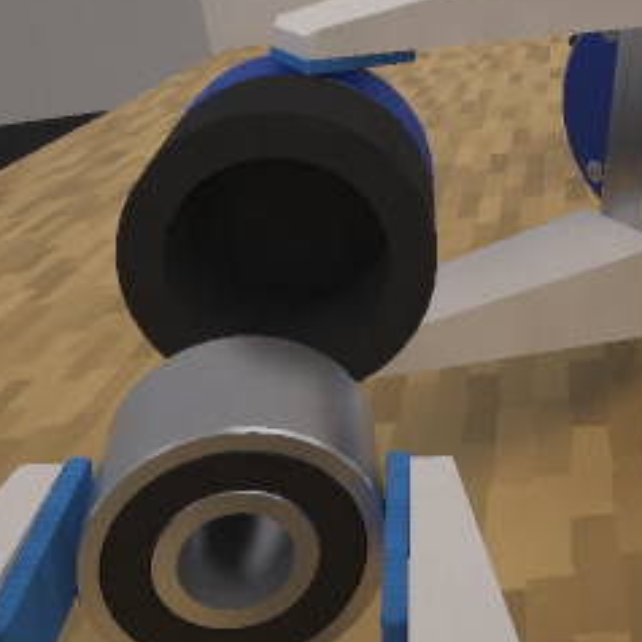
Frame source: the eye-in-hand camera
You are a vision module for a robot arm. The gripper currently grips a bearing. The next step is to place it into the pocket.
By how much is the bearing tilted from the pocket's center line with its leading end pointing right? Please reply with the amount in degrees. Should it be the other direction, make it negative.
-8
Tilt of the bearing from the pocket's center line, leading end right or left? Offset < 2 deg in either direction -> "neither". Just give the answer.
Left
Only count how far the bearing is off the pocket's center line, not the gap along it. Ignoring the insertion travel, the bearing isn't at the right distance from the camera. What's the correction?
Bring it closer to the camera.
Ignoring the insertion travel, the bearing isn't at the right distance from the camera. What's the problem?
It's too far from the camera.
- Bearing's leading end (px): (242, 453)
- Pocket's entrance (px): (277, 262)
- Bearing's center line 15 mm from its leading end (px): (236, 561)
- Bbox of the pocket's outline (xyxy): [163, 158, 389, 361]
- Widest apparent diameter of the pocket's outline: 228 px
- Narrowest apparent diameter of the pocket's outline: 203 px
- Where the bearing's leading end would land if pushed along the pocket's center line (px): (272, 337)
